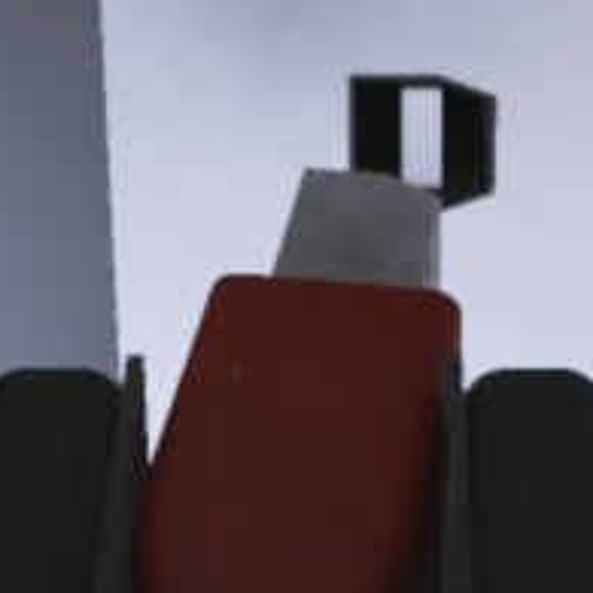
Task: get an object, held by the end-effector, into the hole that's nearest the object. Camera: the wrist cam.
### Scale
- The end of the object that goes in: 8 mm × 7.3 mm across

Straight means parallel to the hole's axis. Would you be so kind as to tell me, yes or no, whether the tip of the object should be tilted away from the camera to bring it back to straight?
Yes

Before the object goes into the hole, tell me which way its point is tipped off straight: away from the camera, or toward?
Toward

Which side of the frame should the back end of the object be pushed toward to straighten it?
Right

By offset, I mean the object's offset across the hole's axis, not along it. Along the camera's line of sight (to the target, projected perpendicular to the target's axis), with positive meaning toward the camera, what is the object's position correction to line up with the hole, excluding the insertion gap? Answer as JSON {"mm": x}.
{"mm": -1}

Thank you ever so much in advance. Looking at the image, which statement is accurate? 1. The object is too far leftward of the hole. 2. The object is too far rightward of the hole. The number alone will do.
1
